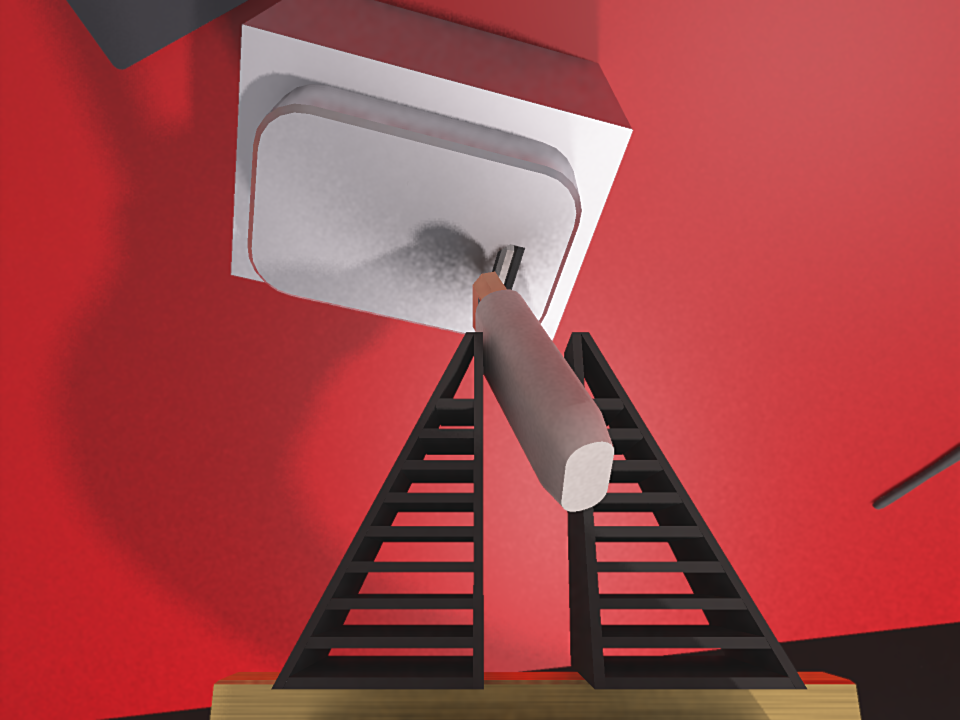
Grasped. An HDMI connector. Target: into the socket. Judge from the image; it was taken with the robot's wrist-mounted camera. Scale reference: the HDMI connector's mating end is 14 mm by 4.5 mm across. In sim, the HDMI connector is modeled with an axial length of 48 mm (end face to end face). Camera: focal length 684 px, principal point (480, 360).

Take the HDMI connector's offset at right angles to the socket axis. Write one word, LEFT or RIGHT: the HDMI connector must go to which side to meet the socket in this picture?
RIGHT

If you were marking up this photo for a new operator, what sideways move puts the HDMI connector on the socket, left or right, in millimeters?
Right, 4.0 mm

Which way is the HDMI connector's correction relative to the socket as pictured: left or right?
Right

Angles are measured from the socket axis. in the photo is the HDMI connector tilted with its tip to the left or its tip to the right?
left

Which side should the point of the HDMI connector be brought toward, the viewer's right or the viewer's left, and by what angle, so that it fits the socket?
The viewer's right, 19°

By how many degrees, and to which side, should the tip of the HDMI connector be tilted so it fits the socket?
19° to the right

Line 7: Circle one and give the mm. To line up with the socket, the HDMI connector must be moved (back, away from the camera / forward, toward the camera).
Forward, toward the camera, 2.0 mm

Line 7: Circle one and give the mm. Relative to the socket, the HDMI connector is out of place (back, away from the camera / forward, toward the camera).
Back, away from the camera, 2.0 mm

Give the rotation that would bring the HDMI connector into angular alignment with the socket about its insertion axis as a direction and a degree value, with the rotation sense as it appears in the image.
clockwise 14 deg

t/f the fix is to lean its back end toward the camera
true

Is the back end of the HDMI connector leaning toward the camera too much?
No
